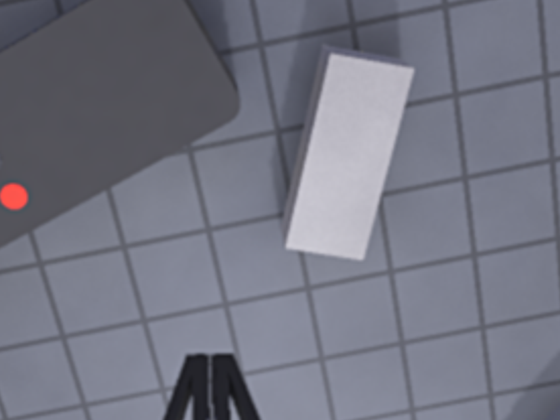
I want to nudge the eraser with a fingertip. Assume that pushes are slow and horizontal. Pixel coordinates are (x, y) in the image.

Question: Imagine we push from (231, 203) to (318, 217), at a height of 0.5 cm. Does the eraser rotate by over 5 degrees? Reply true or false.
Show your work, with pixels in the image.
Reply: In the image, it goes mostly right.
The center of mass is at (343, 153).
The push's line passes below the center of mass.
Pushing right, below the center of mass, turns it counterclockwise.
Answer: true
